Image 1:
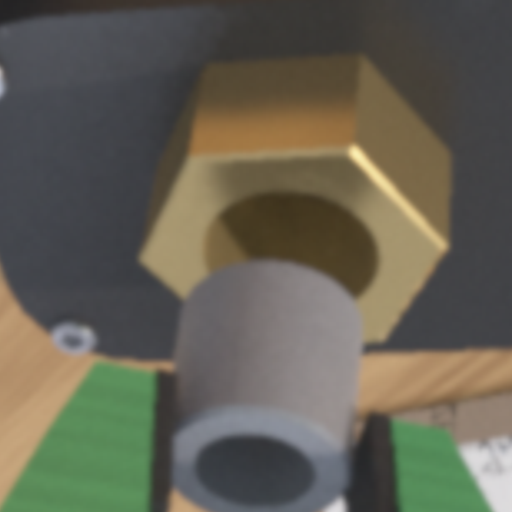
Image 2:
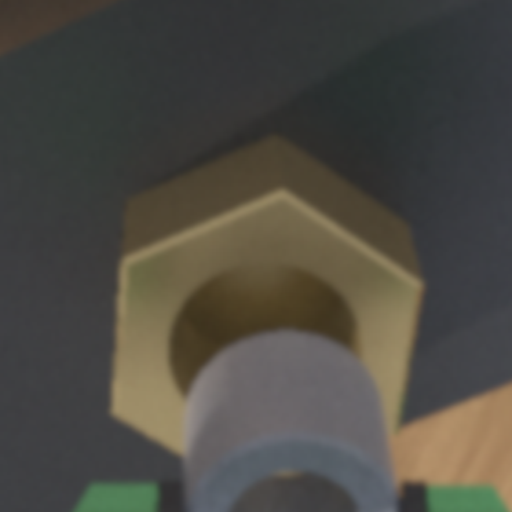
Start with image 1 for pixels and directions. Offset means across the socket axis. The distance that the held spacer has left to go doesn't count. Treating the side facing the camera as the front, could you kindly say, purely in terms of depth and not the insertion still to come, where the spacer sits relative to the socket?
In front of it
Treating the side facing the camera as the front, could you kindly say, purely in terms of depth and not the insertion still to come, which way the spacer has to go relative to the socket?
Toward the back
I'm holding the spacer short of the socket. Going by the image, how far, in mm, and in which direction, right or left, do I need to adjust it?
0.9 mm, right
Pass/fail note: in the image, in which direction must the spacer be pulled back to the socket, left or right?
Right
